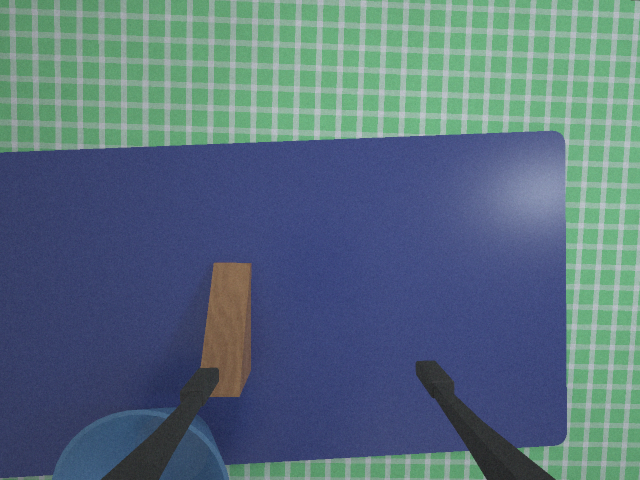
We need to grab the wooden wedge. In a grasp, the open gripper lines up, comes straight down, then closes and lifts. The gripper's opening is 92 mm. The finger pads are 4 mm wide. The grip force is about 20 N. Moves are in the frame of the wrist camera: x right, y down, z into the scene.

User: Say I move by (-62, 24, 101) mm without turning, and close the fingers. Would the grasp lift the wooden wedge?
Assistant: Yes

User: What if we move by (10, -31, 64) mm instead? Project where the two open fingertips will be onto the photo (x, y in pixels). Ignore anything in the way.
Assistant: (266, 286) and (399, 282)

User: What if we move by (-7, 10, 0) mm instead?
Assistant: (203, 396) and (399, 389)
